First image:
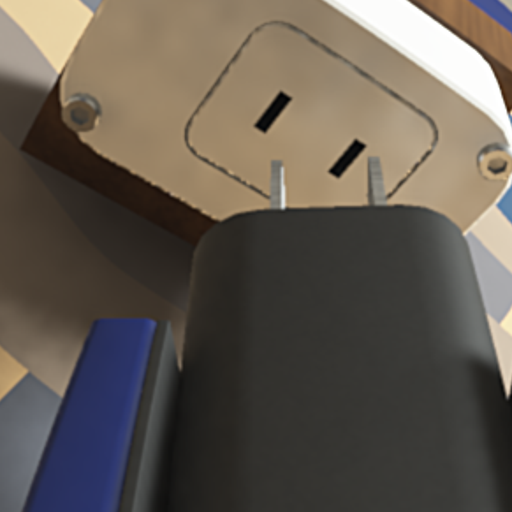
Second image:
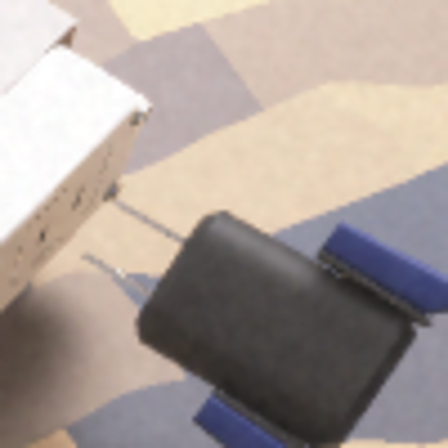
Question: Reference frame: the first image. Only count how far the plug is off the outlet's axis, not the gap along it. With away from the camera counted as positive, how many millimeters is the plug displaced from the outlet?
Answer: 1.6 mm
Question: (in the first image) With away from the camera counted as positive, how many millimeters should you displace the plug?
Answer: -1.6 mm
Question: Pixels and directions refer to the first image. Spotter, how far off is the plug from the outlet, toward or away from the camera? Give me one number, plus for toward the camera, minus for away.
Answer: -1.6 mm
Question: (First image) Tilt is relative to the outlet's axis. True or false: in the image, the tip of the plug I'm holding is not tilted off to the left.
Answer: False
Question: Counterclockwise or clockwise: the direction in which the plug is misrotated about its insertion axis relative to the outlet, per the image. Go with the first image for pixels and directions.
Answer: counterclockwise
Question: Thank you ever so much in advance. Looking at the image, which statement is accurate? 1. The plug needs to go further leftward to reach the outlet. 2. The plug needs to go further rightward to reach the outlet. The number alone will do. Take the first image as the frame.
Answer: 1
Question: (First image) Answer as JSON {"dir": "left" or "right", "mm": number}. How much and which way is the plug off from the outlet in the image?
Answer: {"dir": "right", "mm": 2.5}
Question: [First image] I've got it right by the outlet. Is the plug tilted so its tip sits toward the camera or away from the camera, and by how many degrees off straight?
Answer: Tip toward the camera, 2°
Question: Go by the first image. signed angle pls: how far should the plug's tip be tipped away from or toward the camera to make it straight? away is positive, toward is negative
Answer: +2°
